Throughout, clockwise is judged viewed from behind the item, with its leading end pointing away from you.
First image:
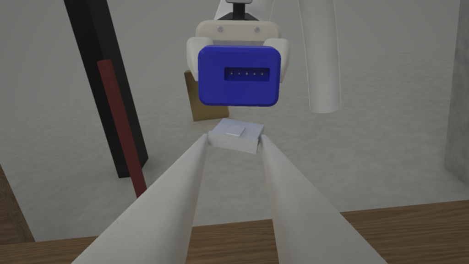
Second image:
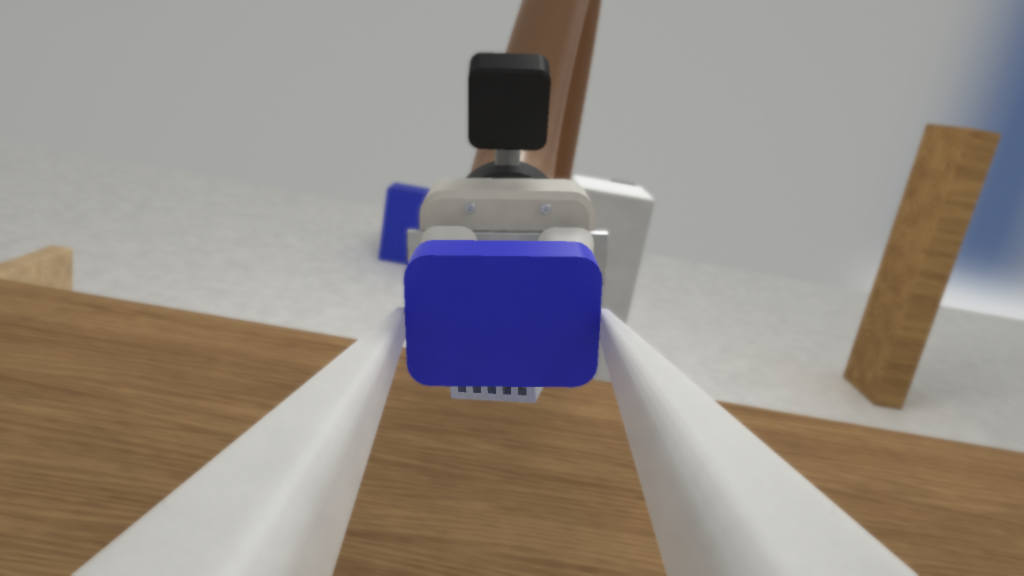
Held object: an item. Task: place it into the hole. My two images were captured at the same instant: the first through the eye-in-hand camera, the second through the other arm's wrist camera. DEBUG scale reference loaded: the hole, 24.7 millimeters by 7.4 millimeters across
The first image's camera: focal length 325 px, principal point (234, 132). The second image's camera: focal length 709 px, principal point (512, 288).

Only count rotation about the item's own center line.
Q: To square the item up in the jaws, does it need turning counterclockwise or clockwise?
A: Counterclockwise
